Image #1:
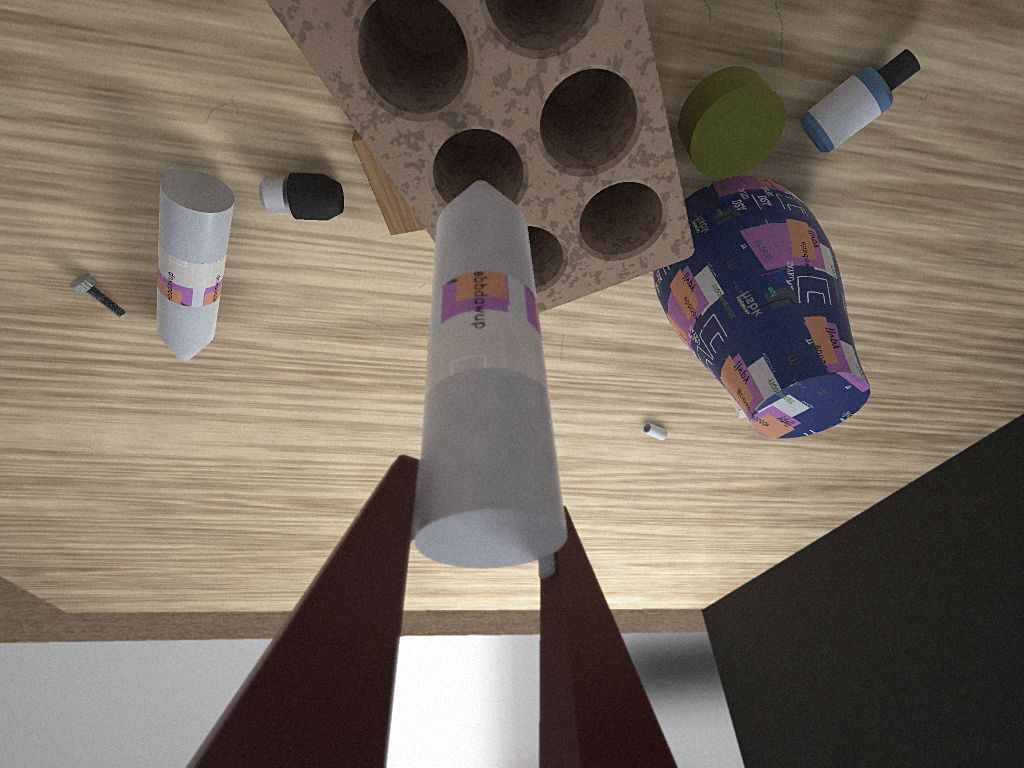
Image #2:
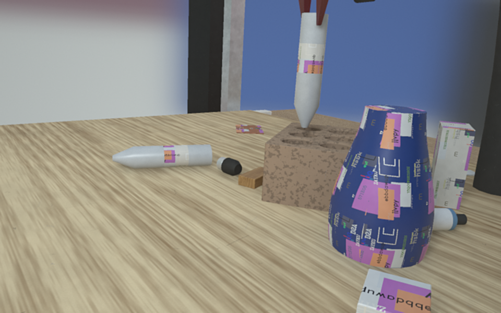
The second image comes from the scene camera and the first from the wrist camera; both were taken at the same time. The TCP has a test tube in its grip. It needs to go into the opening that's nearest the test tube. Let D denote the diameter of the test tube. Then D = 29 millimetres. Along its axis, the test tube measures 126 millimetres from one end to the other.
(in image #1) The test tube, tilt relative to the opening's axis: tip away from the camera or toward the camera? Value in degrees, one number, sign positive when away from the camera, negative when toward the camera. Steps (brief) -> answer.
Tip at [480, 190]
50 mm back along its center line: [483, 283]
If it were straight, that would be at [483, 283]
The difference has a component of 0.0 px away from the camera
At about 2.75 px/mm, that's 0.0 / 2.75 = 0.0 mm
Its rear end leans asin(0.0 / 50) = 0° that way
Answer: 0
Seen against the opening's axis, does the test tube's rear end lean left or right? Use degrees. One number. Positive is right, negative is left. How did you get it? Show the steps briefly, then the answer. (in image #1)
Tip at [480, 190]
50 mm back along its center line: [483, 283]
If it were straight, that would be at [483, 283]
The difference has a component of 0.6 px right
At about 3.5 px/mm, that's 0.6 / 3.5 = 0.2 mm
Its rear end leans asin(0.2 / 50) = 0° that way
Answer: 0
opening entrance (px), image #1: [478, 177]
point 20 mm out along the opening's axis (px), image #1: [479, 208]
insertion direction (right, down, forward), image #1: [-0.05, -0.78, 0.63]
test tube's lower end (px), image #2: [304, 127]
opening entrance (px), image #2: [303, 134]
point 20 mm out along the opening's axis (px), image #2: [304, 117]
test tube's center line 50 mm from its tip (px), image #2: [308, 84]
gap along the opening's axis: 8.3 mm
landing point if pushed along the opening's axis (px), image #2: [303, 134]
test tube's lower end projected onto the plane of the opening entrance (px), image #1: [480, 177]
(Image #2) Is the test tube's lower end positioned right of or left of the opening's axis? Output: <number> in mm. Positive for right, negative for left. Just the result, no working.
0.6
